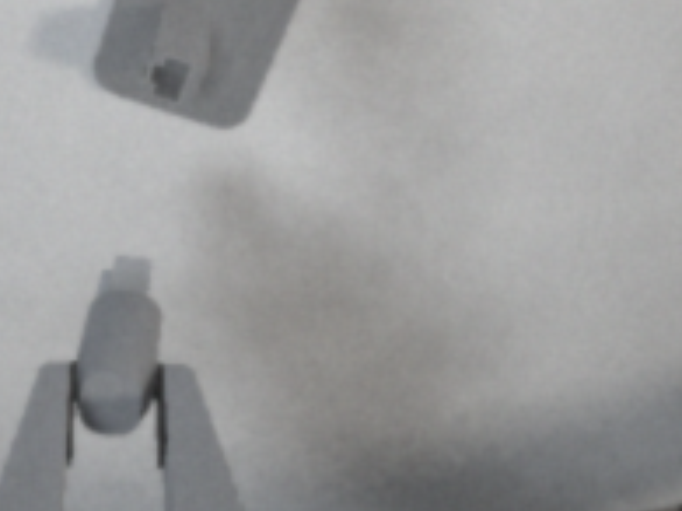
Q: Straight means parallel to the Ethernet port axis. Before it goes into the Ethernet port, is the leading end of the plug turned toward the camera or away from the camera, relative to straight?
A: away
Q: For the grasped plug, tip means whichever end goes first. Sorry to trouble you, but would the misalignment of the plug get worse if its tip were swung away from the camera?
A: Yes
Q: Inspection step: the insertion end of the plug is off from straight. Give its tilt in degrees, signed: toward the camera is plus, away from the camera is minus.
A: -10°
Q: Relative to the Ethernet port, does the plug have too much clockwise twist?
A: No.
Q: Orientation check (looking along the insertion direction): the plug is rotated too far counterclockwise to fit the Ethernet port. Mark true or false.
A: True
